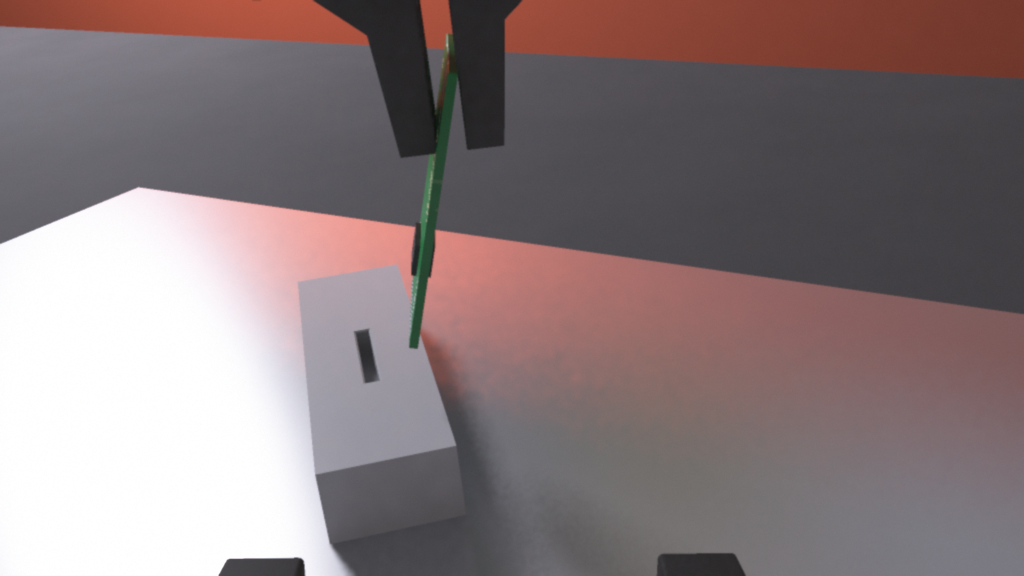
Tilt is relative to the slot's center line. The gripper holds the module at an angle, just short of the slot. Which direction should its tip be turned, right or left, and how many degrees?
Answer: Right, 14 degrees

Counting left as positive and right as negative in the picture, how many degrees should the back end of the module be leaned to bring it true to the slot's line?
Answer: 14°

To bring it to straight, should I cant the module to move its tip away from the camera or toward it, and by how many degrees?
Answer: Tip toward the camera, 8°

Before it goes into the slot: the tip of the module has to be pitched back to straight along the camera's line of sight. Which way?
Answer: Toward the lens

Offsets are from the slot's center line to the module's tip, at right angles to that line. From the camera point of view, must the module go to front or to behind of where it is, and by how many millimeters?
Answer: To behind, 5.5 mm

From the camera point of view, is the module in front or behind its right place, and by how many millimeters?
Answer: In front, 5.5 mm

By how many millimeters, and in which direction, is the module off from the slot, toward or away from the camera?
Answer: 5.5 mm toward the camera

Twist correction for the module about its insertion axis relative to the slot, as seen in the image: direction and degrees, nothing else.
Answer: counterclockwise 9°

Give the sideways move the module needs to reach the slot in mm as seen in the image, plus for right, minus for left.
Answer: -9.8 mm
